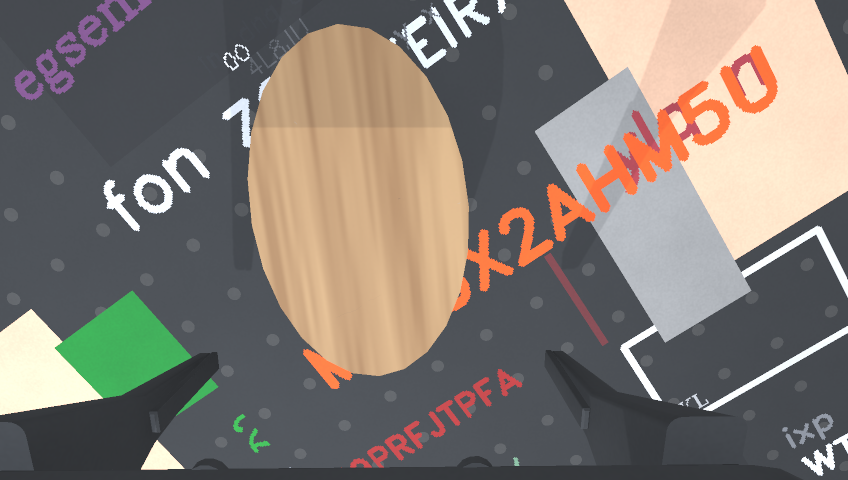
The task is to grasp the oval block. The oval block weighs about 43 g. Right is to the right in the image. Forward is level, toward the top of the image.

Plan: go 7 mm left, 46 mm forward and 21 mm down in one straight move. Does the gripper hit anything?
Yes.
